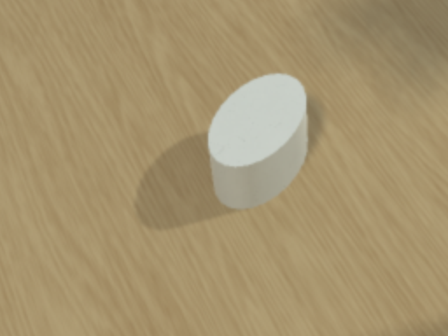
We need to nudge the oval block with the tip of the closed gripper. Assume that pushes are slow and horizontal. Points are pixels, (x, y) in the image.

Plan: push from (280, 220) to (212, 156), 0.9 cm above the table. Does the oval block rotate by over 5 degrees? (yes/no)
yes
